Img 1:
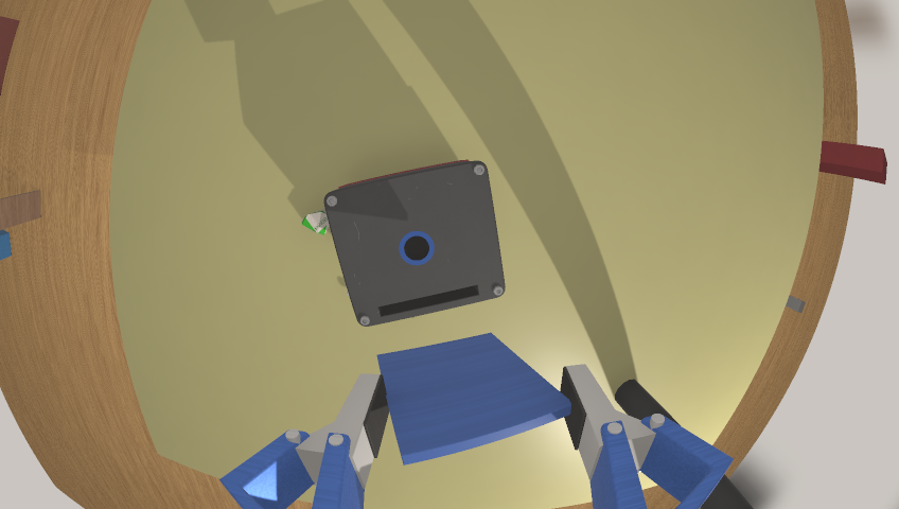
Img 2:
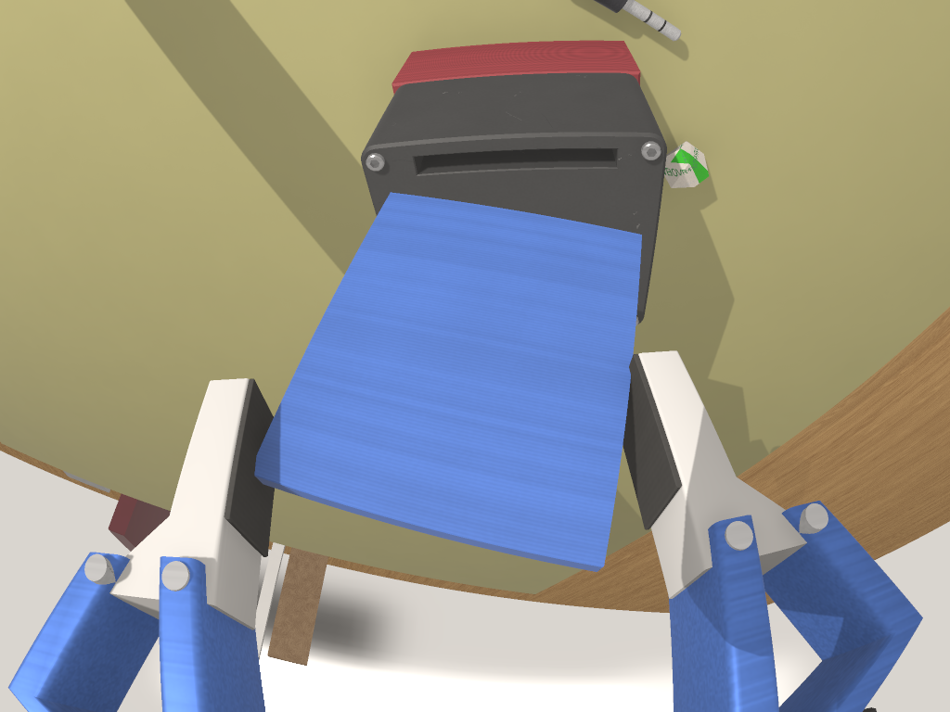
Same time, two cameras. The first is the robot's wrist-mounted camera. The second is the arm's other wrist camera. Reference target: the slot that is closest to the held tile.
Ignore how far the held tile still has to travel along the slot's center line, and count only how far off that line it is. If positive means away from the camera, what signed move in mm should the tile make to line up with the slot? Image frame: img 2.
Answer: +8.3 mm
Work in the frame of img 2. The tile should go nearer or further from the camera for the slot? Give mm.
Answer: Further, 8.3 mm.
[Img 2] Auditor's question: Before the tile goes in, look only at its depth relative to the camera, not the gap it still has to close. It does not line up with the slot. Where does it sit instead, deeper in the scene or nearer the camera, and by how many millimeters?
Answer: Nearer the camera, 8.3 mm
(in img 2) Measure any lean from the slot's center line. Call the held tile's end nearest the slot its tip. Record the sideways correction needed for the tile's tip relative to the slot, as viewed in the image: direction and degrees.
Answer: Left, 9°
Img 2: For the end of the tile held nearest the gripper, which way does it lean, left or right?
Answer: left
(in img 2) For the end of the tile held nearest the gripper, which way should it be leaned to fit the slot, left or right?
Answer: right
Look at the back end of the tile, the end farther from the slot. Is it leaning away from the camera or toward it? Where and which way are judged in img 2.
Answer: Away
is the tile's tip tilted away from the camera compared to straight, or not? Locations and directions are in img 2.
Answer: no
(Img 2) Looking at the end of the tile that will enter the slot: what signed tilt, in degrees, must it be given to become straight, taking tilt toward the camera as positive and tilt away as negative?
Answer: -6°
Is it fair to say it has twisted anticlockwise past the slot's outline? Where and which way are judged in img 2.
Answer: No
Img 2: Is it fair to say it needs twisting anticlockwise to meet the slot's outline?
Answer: Yes
